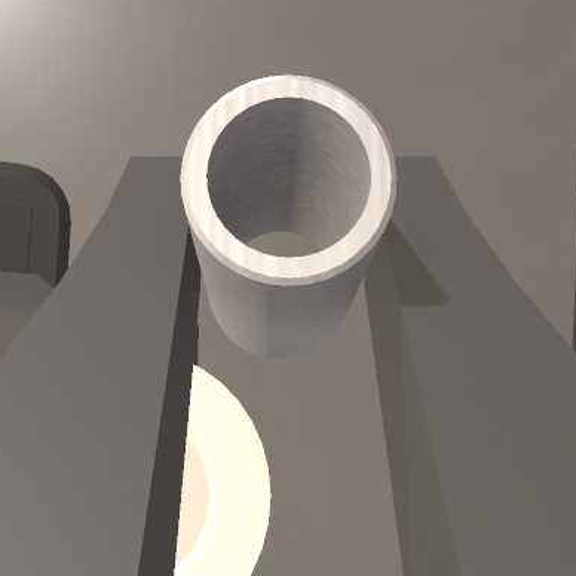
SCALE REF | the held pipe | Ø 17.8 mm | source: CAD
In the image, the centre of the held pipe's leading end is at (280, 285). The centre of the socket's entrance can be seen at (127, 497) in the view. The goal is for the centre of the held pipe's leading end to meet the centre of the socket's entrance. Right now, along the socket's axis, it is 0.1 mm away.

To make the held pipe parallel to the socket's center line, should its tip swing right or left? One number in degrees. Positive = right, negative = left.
0

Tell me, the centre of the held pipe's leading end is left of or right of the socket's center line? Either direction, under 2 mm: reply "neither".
right

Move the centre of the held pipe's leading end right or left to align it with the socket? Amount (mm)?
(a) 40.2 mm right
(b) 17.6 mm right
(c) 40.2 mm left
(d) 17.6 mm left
d

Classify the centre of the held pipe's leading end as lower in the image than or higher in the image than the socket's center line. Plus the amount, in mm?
higher, 24.4 mm

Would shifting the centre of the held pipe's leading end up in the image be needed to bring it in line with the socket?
no
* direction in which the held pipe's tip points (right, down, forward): [-0.03, 0.36, 0.93]
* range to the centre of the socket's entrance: 14.8 cm
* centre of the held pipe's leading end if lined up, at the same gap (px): (127, 497)
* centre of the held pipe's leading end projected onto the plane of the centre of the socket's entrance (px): (280, 285)
